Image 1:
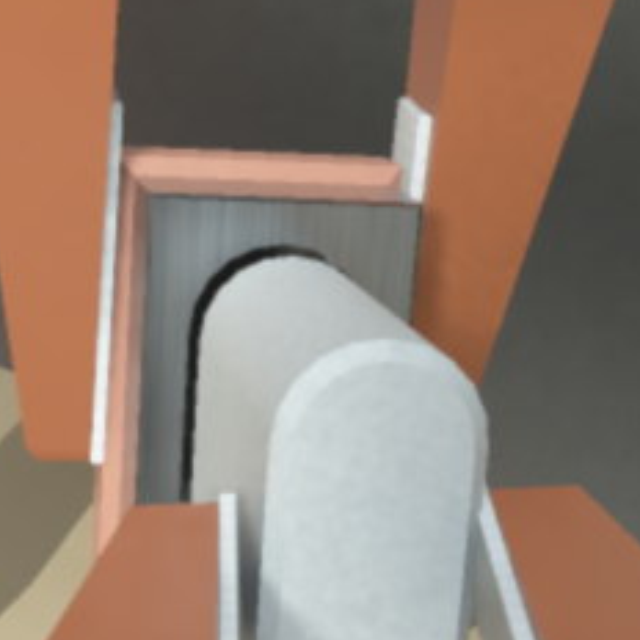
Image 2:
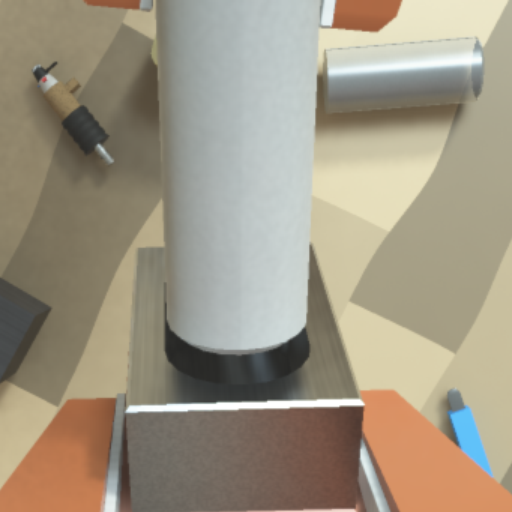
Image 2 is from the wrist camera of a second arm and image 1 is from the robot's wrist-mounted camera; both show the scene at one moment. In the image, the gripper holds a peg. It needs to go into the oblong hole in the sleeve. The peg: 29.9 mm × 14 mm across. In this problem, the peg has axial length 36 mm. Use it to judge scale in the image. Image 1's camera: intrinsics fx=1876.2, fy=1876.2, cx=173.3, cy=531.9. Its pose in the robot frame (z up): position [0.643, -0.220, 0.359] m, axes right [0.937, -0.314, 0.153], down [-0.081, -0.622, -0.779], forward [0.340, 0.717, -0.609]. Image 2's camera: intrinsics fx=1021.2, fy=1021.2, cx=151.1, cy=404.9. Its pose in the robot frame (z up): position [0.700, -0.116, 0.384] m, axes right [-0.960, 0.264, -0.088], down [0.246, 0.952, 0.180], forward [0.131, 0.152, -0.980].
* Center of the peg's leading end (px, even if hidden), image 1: (278, 437)
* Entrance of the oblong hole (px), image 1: (272, 430)
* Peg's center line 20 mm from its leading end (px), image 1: (325, 505)
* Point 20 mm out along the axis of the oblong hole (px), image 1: (317, 496)
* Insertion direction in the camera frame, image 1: [-0.12, -0.29, 0.95]
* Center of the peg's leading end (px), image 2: (232, 292)
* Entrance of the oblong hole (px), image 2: (232, 312)
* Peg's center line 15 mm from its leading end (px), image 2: (232, 156)
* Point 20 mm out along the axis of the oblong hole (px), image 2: (232, 130)
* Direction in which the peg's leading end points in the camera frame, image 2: [0.04, 0.85, 0.53]
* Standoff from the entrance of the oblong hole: 2.4 mm
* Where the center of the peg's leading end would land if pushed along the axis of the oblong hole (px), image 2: (232, 312)
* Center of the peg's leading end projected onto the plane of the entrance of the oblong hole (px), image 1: (273, 430)
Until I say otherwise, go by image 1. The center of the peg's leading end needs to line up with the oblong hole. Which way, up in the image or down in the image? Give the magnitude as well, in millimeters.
0.0 mm
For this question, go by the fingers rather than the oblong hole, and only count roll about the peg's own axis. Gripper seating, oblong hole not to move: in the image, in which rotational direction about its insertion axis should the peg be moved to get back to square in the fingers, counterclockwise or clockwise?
Counterclockwise
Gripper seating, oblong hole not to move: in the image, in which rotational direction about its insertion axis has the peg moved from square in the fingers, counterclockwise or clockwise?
Clockwise
